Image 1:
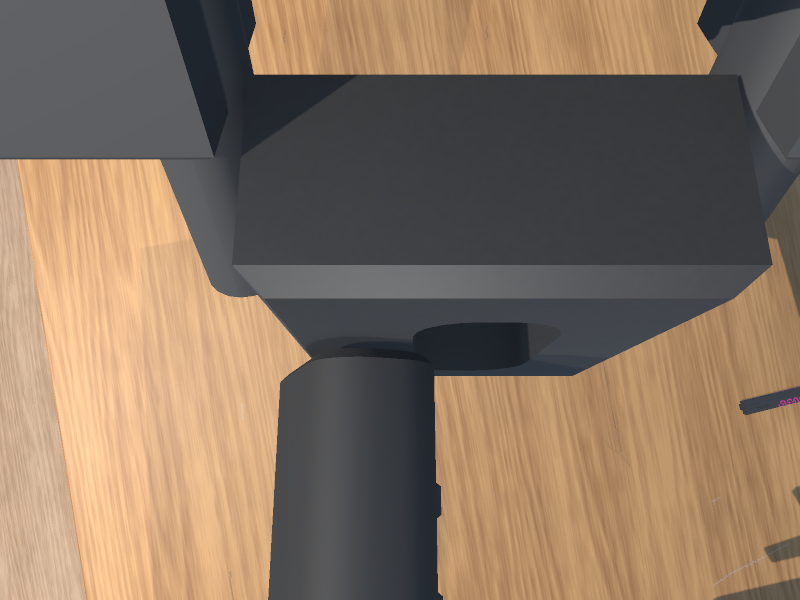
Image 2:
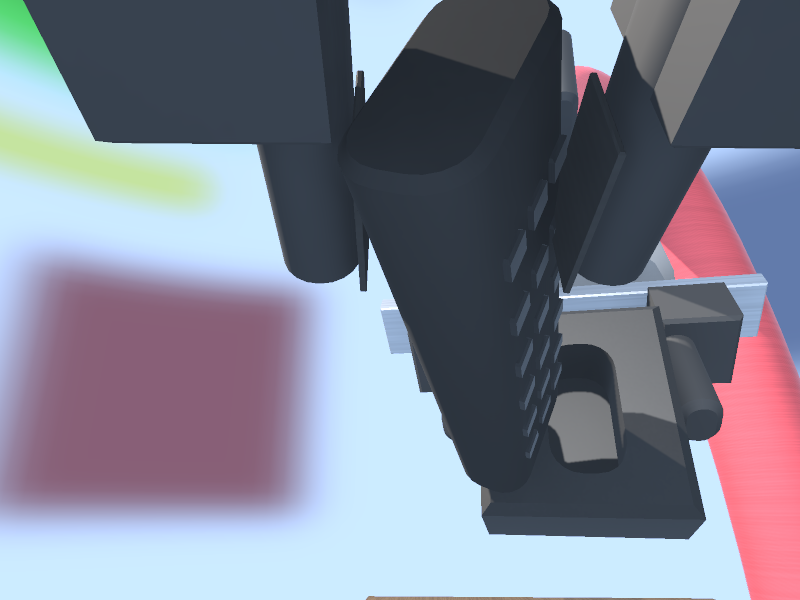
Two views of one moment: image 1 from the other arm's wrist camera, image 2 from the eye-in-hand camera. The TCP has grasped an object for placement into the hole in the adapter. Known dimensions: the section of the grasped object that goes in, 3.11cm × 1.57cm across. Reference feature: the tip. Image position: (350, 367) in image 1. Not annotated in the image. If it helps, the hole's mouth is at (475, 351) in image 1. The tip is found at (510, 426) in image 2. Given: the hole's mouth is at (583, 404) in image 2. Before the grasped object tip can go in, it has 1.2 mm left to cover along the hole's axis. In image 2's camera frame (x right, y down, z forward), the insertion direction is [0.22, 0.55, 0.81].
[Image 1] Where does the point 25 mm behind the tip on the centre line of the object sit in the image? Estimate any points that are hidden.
(345, 563)
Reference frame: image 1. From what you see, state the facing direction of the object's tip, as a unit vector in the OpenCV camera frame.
[0.00, -0.96, 0.27]
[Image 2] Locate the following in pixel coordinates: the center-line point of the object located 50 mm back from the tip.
(491, 311)
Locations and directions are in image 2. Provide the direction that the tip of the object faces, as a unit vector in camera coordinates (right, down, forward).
[0.22, 0.55, 0.81]
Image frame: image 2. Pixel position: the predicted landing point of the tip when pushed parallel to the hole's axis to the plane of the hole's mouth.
(511, 428)
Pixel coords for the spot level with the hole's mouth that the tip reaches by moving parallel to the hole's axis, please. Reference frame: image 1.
(350, 358)
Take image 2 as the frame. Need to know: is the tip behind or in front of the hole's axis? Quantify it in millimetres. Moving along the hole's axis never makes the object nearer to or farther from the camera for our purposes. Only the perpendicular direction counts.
In front, 6 mm
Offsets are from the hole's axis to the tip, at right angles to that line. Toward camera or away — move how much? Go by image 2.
6 mm away from the camera.
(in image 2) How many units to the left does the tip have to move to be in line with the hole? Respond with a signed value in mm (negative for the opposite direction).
-16
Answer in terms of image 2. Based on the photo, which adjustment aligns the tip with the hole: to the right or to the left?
Right
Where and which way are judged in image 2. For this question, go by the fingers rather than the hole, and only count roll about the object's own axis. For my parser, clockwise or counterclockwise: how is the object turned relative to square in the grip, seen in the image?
clockwise
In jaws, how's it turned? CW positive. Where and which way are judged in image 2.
+25°
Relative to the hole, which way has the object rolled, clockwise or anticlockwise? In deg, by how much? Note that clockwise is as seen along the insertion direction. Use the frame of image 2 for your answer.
Clockwise, 22°
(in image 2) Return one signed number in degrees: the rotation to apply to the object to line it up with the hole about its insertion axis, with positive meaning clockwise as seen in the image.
-22
